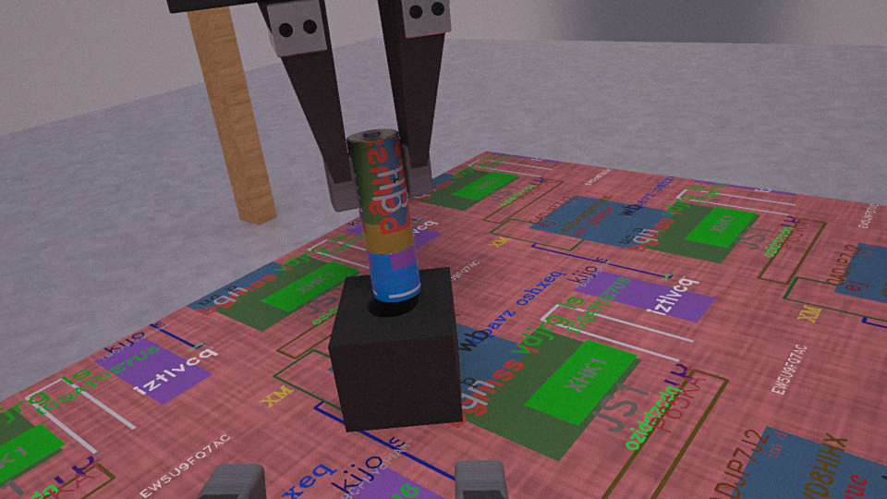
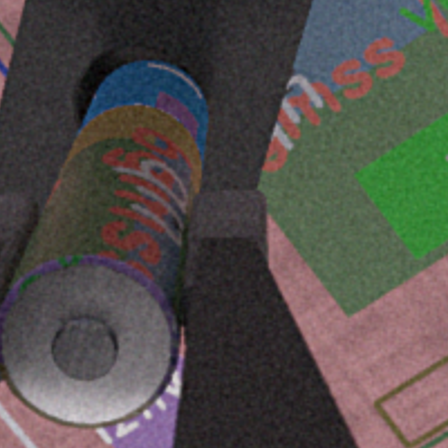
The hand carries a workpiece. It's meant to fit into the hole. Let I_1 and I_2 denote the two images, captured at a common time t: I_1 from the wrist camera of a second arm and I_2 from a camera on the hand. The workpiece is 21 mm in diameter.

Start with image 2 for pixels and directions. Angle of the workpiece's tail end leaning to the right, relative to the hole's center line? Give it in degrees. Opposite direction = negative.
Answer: -1
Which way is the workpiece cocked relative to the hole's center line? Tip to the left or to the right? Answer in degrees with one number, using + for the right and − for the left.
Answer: 1
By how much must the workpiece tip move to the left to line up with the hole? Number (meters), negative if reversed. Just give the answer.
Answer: 0.0030
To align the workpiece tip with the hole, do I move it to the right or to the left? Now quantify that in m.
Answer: Left, 0.0030 m
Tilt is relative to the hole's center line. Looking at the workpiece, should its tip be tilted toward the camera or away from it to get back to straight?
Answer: toward
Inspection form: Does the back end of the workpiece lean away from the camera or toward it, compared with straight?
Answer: The back end leans 3° toward the camera.
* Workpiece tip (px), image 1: (397, 291)
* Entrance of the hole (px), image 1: (392, 303)
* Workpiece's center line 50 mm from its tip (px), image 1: (379, 182)
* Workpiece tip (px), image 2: (149, 116)
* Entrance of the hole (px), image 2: (135, 104)
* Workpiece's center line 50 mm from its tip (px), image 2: (111, 255)
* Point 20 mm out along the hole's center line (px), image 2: (121, 152)
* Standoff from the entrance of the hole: 0.0052 m
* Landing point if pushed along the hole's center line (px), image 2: (152, 104)
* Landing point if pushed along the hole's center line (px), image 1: (399, 301)
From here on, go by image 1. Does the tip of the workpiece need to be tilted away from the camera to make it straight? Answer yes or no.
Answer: yes
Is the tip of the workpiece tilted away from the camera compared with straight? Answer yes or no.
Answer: no
